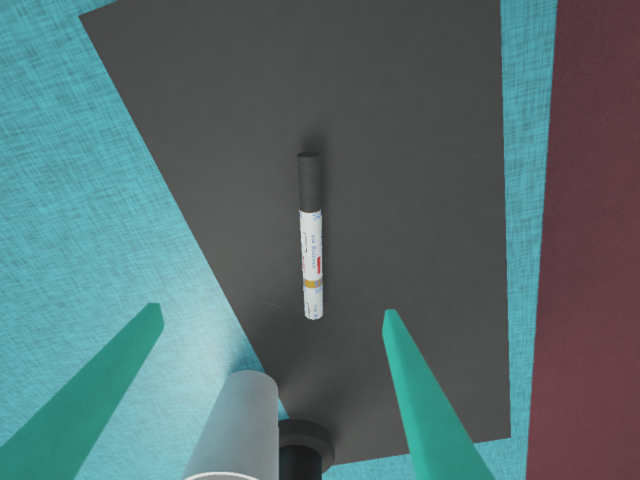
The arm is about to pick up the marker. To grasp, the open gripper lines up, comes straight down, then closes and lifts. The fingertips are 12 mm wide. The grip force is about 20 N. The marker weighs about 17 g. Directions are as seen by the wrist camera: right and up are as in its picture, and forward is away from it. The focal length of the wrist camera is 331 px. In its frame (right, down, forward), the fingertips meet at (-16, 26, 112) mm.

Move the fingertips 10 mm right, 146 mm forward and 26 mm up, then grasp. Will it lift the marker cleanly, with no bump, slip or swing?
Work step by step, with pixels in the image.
Open fingertips: (264, 238) and (360, 241)
Their height above the table: 8 mm
Way in: clear.
The fingers overlap it by 8 mm from their tips.
Width at the pads: 15 mm
Once gripped, the pads press on it about 5° from head-on.
Weight: about 17 g
Center of mass: (311, 243), 3 mm horizontally from the middle of where it's gripped
The pads can hold that.
Answer: Yes

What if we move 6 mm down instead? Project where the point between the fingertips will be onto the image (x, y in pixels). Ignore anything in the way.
(273, 334)

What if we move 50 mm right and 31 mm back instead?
(460, 347)
